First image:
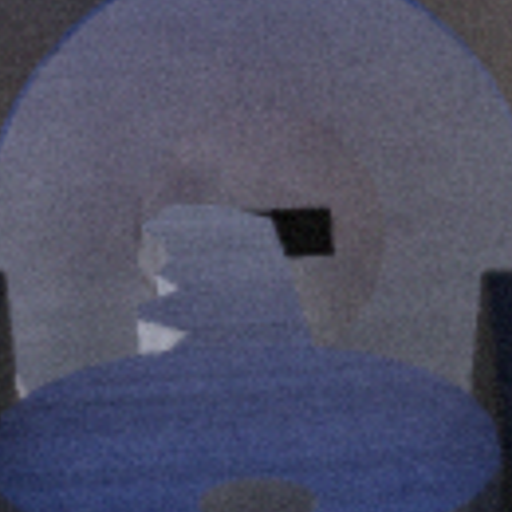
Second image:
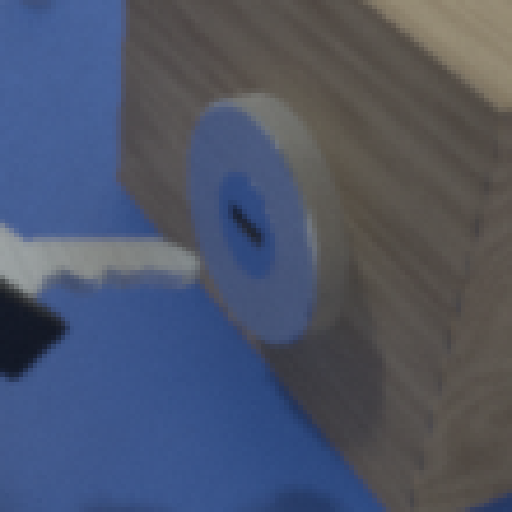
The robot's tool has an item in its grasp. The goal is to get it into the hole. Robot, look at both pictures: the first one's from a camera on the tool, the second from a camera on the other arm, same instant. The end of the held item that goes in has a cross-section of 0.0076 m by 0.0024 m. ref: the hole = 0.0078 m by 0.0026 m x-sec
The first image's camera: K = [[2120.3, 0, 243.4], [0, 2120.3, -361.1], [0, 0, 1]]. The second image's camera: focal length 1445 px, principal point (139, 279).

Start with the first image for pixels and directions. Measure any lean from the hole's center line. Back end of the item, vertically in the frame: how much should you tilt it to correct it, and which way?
15°, up
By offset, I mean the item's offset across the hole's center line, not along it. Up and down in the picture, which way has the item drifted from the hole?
Up
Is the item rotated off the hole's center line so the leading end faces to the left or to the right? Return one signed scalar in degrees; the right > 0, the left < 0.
-4
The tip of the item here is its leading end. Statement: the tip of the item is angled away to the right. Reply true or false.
false
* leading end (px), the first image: (191, 228)
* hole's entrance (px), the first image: (261, 234)
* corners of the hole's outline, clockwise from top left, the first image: (188, 214), (331, 205), (334, 254), (190, 263)
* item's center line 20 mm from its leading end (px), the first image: (222, 377)
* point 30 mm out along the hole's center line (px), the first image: (278, 265)
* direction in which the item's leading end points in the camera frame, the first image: [-0.09, -0.03, 1.00]
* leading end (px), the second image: (194, 267)
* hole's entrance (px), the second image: (246, 225)
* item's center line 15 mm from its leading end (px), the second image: (80, 269)
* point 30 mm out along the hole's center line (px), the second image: (19, 289)
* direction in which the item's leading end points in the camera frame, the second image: [0.88, -0.01, 0.48]
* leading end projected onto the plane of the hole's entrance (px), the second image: (260, 248)
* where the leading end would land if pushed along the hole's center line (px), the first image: (192, 221)
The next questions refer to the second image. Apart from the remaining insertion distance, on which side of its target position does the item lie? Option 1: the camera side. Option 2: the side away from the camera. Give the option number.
1
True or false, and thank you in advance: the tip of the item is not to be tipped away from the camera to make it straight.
True
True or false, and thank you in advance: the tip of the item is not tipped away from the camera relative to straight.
False
